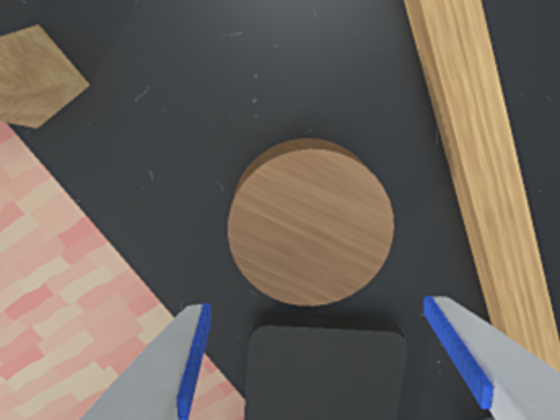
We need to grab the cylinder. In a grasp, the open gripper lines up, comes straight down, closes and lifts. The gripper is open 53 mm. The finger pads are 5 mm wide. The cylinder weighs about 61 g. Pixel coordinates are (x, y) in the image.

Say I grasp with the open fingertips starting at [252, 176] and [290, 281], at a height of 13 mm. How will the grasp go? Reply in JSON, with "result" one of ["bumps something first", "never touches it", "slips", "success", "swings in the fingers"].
{"result": "bumps something first"}
